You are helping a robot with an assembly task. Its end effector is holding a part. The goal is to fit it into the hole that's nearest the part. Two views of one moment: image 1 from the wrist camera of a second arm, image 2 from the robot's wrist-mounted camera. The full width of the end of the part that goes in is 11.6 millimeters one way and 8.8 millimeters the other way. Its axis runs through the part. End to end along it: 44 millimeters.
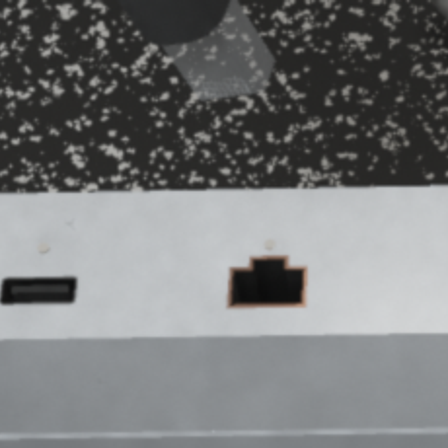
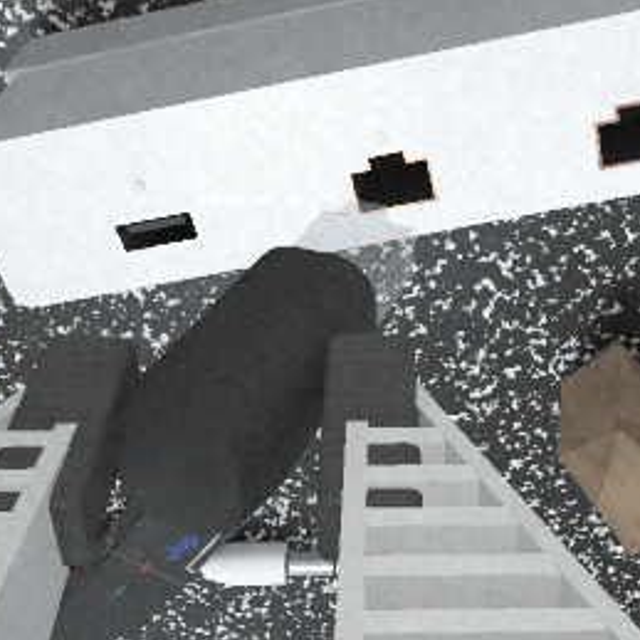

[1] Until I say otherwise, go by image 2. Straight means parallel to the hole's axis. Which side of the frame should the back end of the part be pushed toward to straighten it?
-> Right
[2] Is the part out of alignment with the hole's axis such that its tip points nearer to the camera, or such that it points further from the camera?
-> Further
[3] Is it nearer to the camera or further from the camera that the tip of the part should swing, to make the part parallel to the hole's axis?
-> Nearer
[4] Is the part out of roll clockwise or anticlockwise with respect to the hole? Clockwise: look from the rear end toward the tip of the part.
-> Clockwise
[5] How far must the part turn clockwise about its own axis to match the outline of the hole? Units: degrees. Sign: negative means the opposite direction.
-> -12
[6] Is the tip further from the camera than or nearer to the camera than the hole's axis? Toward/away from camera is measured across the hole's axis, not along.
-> Nearer
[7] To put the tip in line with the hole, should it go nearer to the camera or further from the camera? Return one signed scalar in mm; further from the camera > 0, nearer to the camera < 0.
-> 12.3
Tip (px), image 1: (238, 81)
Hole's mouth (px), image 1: (267, 287)
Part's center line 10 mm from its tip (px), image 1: (207, 35)
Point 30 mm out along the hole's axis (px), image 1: (243, 177)
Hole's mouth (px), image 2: (392, 186)
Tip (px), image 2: (369, 242)
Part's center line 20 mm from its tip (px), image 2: (297, 328)
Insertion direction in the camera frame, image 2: [-0.02, -0.52, 0.85]
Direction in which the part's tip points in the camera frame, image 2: [0.35, -0.46, 0.82]
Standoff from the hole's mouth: 37.3 mm
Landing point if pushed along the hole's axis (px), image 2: (371, 114)
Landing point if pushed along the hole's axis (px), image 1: (267, 225)
